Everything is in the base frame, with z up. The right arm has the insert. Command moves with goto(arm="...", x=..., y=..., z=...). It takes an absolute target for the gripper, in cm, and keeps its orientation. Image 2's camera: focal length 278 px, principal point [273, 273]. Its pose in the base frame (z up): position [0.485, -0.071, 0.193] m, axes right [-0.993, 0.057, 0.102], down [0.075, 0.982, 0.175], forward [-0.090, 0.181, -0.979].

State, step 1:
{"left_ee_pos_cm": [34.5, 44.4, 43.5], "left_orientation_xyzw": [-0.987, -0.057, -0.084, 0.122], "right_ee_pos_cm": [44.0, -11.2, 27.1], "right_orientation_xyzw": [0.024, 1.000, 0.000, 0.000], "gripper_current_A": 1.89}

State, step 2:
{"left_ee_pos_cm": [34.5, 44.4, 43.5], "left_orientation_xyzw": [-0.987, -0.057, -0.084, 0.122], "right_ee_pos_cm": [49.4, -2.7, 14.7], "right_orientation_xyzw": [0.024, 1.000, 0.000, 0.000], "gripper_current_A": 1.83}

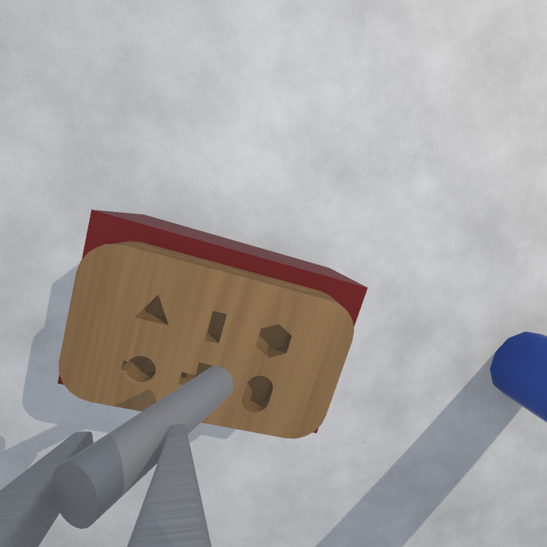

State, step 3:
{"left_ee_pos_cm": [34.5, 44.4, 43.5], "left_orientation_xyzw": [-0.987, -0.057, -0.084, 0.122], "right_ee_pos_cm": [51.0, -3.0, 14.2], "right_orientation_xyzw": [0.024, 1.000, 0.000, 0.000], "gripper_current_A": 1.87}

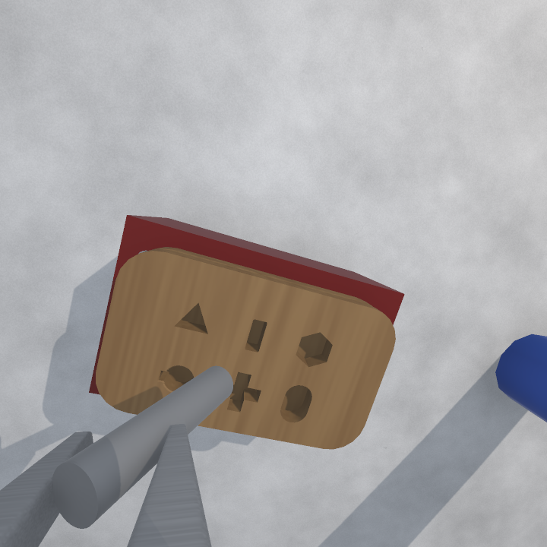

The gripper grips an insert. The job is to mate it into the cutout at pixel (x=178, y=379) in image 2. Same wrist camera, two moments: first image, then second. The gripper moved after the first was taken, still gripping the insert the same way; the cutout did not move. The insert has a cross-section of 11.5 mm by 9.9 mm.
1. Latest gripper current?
1.87 A
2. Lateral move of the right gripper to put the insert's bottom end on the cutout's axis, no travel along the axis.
goto(arm="right", x=52.9, y=-1.6, z=14.2)
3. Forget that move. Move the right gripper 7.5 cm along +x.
goto(arm="right", x=58.5, y=-3.0, z=14.2)
